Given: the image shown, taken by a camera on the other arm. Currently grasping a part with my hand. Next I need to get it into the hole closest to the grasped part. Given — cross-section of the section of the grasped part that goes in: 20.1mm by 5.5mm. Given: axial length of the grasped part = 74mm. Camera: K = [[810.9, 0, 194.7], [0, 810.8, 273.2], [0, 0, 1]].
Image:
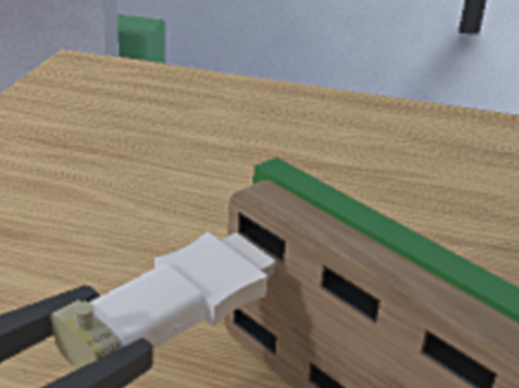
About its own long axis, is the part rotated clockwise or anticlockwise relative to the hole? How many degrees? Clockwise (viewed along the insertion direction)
4° clockwise

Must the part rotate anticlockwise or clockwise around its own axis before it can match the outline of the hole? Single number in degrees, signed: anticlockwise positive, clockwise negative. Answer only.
4

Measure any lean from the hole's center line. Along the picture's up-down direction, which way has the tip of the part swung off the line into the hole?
Upward

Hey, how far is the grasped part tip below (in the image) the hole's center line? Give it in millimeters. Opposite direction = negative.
4

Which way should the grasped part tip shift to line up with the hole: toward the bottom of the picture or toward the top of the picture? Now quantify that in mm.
4 mm up

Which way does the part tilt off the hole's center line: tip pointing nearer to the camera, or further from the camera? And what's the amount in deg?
1° nearer
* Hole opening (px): (260, 237)
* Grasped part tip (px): (255, 252)
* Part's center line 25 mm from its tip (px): (200, 282)
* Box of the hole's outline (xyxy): [238, 213, 284, 262]
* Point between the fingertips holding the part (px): (122, 322)
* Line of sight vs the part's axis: 56°
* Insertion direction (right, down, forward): [0.78, -0.35, 0.51]
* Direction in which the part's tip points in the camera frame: [0.77, -0.41, 0.49]
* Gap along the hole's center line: 3 mm
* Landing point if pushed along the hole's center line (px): (262, 249)
